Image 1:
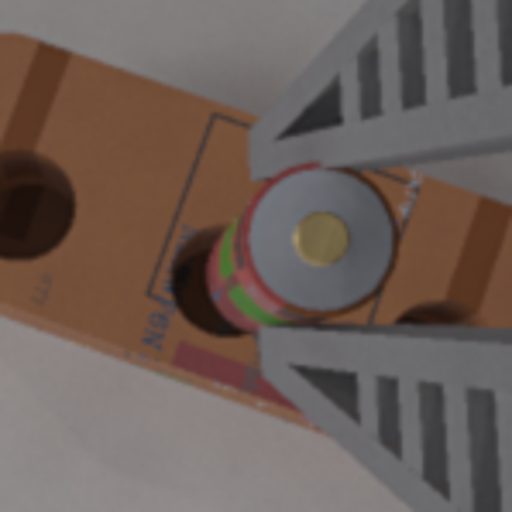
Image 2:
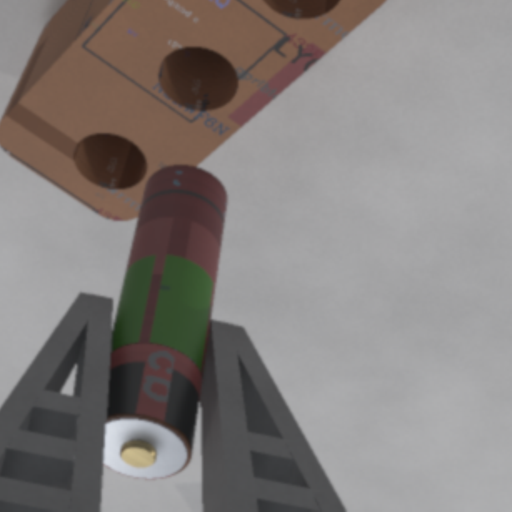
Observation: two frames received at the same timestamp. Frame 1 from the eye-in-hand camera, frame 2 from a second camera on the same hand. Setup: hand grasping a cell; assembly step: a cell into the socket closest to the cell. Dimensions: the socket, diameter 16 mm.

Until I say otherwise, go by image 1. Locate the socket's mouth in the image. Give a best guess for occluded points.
(227, 280)
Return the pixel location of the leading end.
(267, 274)
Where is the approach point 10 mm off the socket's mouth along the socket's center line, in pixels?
(231, 273)
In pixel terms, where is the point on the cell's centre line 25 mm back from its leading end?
(290, 259)
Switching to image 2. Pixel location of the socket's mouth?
(198, 79)
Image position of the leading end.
(186, 194)
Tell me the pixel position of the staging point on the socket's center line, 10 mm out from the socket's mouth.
(189, 111)
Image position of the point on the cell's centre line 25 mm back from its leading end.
(165, 307)
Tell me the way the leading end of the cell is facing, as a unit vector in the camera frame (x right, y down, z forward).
[0.14, -0.57, 0.81]
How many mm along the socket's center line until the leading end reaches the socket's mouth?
34.3 mm
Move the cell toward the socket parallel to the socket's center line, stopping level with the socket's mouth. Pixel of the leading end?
(215, 73)
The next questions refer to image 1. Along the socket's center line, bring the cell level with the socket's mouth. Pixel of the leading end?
(248, 299)
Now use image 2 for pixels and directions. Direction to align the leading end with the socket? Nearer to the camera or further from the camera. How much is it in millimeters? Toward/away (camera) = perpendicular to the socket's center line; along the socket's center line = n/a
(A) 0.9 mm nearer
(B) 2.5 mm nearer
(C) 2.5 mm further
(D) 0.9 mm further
C
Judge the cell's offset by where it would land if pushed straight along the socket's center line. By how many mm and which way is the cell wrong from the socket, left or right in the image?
3.0 mm right
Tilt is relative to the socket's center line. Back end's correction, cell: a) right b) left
b
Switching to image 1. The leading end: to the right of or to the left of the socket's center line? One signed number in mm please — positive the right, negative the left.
2.8
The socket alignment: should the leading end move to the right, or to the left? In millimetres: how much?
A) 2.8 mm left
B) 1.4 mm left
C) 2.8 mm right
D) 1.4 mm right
A
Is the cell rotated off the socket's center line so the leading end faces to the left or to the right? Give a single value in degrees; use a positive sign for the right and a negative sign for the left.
-1
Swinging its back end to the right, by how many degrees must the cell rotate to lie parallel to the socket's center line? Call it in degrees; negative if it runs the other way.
-1
